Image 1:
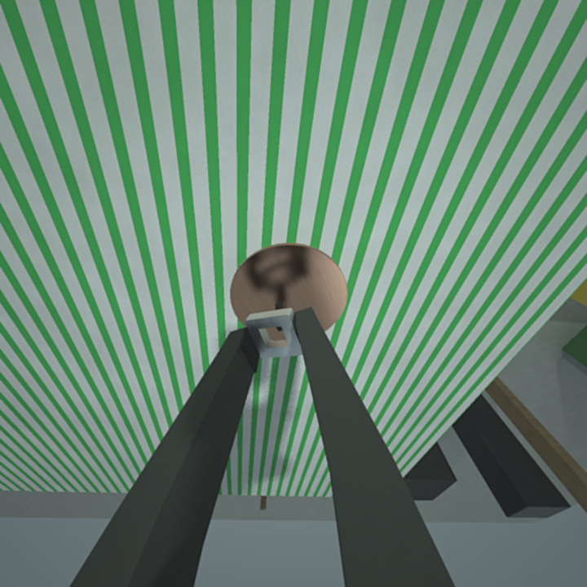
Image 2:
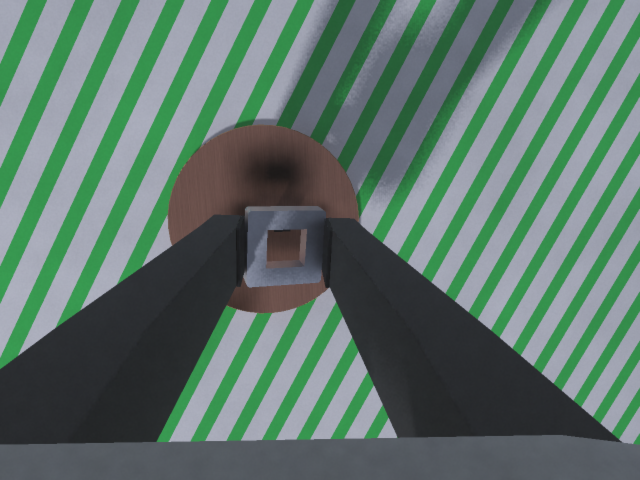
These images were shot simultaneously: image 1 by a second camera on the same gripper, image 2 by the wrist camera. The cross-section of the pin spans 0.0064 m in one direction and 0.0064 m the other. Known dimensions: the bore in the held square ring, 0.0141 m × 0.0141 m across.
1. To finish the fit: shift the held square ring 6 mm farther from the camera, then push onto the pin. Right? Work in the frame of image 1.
No. Swing the held square ring's rear end 16 degrees right and 4 degrees farther from the camera, pivoting on its leading end. Turn it 5 degrees counterclockwise, as seen from its rear end. Then make that move, and push it straight on.
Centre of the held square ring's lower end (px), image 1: [277, 330]
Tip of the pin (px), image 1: [280, 326]
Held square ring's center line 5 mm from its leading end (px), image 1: [274, 335]
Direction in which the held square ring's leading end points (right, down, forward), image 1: [0.25, -0.46, 0.85]
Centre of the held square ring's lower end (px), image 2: [281, 242]
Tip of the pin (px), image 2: [281, 223]
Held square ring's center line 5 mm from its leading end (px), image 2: [285, 247]
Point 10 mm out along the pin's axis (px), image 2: [282, 226]
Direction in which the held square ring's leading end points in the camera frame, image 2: [-0.32, -0.31, 0.89]
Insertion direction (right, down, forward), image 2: [-0.11, -0.15, 0.98]
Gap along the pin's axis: 10 mm
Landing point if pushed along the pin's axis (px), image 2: [281, 238]
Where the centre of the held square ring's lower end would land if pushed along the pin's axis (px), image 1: [277, 319]
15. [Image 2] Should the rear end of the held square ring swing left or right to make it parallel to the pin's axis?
Left
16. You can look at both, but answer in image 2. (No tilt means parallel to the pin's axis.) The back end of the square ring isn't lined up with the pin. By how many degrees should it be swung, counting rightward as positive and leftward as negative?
-13°
